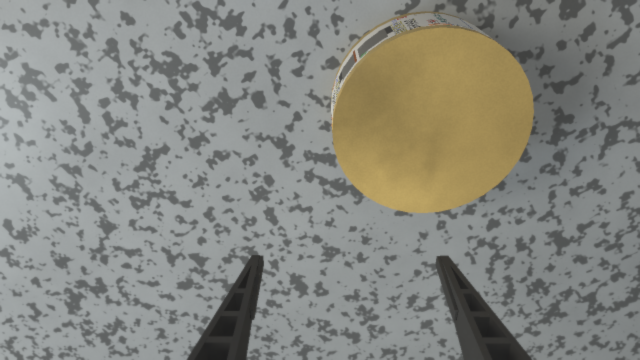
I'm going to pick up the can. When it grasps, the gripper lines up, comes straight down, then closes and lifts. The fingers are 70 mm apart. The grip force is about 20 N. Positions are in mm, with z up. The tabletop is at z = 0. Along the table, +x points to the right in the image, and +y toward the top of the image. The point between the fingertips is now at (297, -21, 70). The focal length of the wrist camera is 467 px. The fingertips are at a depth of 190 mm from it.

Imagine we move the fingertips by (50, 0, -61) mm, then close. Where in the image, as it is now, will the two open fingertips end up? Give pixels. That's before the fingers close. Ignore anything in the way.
(372, 184) and (507, 184)

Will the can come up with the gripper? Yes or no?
No
